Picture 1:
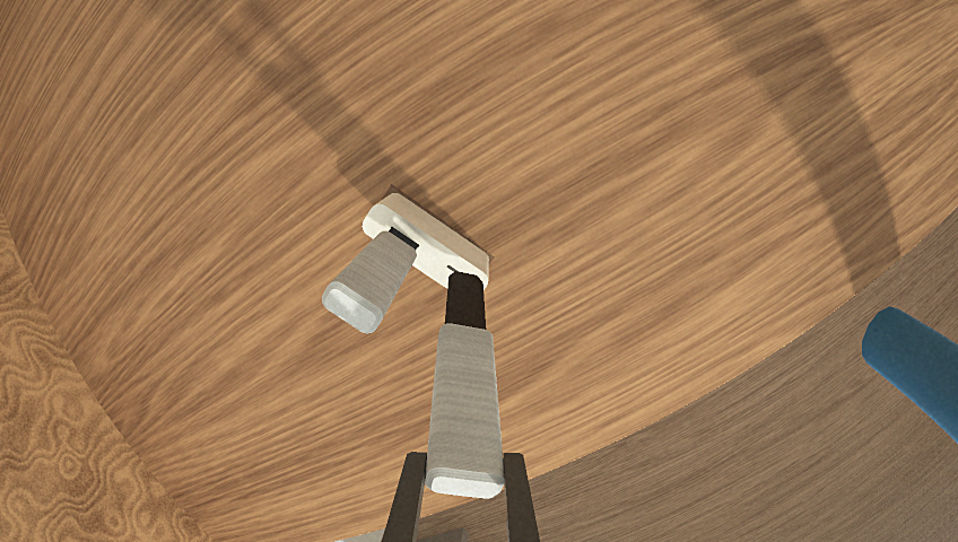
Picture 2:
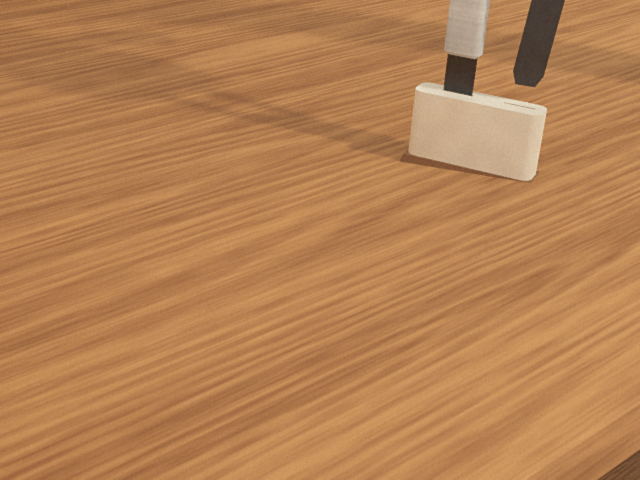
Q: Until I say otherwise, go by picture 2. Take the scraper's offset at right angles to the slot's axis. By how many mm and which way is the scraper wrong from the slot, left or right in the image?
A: 1.3 mm right
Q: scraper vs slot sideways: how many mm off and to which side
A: 1.3 mm, right
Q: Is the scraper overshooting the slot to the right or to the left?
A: right
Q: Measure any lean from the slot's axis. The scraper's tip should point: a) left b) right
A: b
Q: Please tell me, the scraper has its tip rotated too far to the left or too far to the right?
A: Too far to the left.
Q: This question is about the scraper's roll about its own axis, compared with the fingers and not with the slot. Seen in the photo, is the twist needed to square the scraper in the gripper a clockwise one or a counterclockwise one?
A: It's a counterclockwise twist.
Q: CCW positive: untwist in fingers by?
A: +12.9°
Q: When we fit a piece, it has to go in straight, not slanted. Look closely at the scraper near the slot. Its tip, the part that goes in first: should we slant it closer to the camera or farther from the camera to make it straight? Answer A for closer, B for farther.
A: A
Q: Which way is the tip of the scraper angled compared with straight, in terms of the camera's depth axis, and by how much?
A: Away from the camera, 5.7°
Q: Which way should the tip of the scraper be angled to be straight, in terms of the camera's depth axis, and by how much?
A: Toward the camera, 5.7°
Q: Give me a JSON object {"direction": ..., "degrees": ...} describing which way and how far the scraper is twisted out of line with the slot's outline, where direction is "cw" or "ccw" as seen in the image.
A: {"direction": "ccw", "degrees": 22.4}
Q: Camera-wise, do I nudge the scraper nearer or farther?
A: nearer
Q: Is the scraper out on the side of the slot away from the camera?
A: Yes
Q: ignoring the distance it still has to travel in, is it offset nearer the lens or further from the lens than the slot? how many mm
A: further from the lens, 6.0 mm
